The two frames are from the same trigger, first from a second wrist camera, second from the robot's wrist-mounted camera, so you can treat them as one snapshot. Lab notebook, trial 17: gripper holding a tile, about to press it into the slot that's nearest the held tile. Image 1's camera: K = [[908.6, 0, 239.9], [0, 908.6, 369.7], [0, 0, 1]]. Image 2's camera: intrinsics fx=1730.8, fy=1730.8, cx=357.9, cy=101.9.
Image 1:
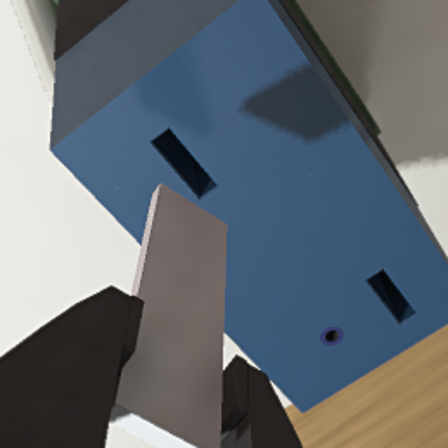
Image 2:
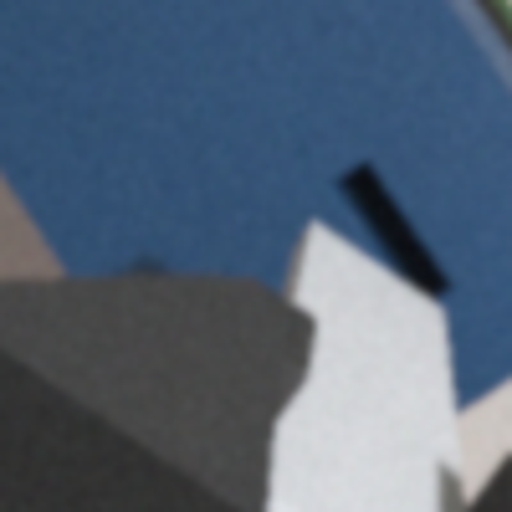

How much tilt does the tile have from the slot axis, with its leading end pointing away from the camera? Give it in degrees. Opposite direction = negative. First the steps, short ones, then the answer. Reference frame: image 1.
If it were straight, the tile would be seen about 29° from end-on
It's seen about 23° from end-on
Its tail end leans 29 - 23 = 6° toward the camera, so its leading end points away from the camera
Answer: 6
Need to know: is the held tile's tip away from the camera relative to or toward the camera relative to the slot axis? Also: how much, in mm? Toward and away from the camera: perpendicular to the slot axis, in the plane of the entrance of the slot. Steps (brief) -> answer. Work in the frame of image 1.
Leading end at (190, 209), slot at (185, 164)
Gap along the axis ≈ 28.0 mm
Pushed straight in, it lands at (180, 156)
Its miss has a component of 8.4 px toward the camera
Scale that way ≈ 3.6 px/mm
Offset = 8.4 / 3.6 = 2.3 mm
Answer: Toward, 2.3 mm
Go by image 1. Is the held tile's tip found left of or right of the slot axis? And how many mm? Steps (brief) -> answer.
Leading end at (190, 209), slot at (185, 164)
Gap along the axis ≈ 28.0 mm
Pushed straight in, it lands at (180, 156)
Its miss has a component of 3.3 px left
Scale that way ≈ 3.89 px/mm
Offset = 3.3 / 3.89 = 0.8 mm
Answer: Left, 0.8 mm
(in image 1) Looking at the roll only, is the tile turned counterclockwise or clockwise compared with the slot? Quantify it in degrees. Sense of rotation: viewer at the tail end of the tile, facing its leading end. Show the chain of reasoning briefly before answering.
Across its leading end, its midline runs from (156, 188) to (223, 229)
Matched to the slot, that would run from (165, 178) to (213, 238)
So it's rolled about 20° counterclockwise
Answer: Counterclockwise, 20°
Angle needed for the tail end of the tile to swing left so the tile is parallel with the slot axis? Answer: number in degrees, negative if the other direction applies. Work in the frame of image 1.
-7
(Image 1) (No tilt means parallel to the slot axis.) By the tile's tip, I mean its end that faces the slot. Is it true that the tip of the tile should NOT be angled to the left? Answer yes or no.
no
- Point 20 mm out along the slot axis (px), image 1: (192, 201)
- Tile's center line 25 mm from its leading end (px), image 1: (184, 255)
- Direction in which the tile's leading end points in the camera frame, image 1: [0.00, -0.54, 0.84]
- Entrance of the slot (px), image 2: (390, 235)
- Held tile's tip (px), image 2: (369, 277)
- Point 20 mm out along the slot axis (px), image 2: (369, 251)
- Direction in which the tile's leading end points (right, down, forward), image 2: [0.02, -0.13, 0.99]
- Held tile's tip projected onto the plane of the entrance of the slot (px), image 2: (399, 252)
